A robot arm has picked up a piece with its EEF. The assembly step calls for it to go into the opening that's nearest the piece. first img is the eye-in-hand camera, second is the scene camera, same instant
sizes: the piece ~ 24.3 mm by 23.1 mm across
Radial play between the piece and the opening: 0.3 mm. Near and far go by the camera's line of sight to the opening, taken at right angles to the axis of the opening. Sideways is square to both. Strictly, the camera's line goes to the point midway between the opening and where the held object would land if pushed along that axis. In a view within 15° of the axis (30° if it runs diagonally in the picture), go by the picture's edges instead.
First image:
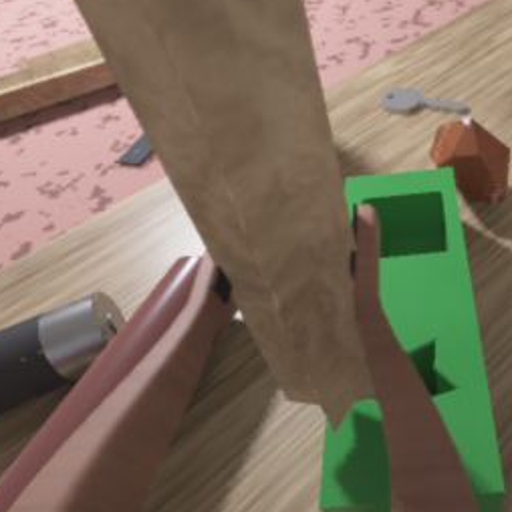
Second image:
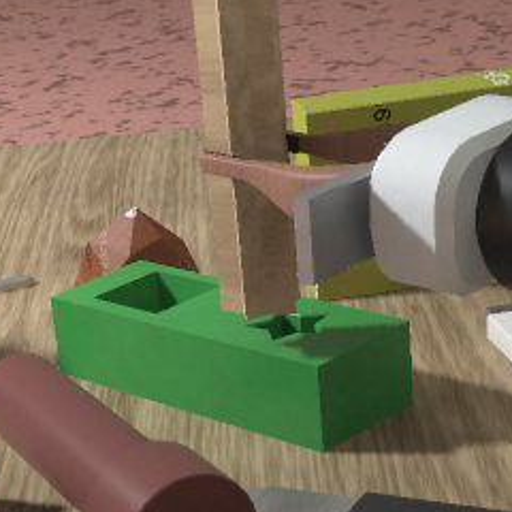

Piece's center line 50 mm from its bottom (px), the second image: (249, 143)
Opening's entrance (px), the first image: (409, 378)
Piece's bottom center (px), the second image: (264, 308)
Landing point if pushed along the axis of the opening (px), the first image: (348, 401)
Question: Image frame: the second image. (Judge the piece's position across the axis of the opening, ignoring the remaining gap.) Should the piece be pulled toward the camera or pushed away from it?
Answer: pushed
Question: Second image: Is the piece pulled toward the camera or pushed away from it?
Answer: pulled
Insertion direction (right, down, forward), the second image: [0.12, 0.92, 0.37]
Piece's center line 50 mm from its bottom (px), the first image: (288, 240)
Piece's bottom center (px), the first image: (338, 382)
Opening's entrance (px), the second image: (290, 323)
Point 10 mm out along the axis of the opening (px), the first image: (405, 360)
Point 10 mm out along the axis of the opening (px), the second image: (288, 293)
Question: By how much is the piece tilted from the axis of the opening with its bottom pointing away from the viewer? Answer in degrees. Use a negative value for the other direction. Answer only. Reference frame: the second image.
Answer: -3
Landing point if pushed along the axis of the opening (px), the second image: (266, 344)
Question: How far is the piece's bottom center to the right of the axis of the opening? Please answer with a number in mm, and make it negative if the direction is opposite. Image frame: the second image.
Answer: -8
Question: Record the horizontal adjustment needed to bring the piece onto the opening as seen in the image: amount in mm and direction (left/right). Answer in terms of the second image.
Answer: 8 mm right
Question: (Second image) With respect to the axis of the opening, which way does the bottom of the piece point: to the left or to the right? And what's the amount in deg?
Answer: 0°
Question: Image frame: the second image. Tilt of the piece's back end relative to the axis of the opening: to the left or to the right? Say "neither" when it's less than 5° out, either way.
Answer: neither
